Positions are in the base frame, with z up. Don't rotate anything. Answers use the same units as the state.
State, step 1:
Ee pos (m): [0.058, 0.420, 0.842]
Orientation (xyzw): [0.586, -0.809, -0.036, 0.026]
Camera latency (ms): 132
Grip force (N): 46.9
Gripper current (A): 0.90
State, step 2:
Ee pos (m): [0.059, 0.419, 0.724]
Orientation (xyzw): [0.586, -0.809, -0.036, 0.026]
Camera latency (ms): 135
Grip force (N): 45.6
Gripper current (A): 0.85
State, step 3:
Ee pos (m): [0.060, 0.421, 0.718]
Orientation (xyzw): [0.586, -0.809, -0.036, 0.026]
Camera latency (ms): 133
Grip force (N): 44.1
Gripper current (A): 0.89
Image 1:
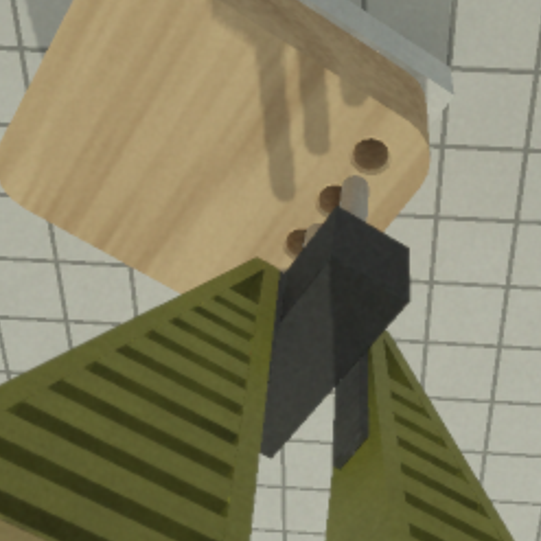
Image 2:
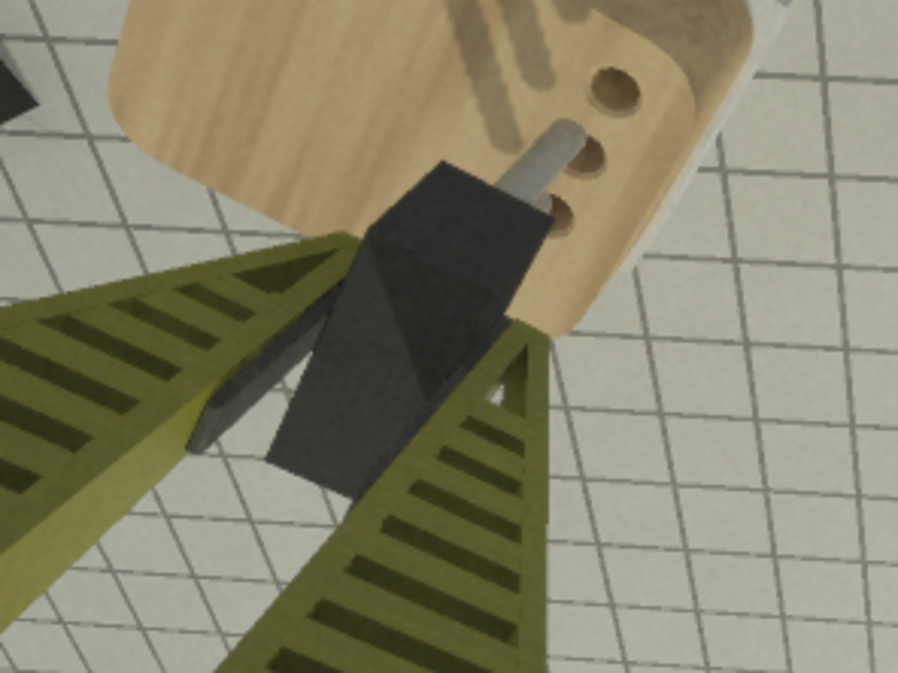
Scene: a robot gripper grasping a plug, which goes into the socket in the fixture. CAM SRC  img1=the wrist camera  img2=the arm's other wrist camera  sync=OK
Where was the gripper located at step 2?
[0.059, 0.419, 0.724]
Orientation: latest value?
[0.586, -0.809, -0.036, 0.026]
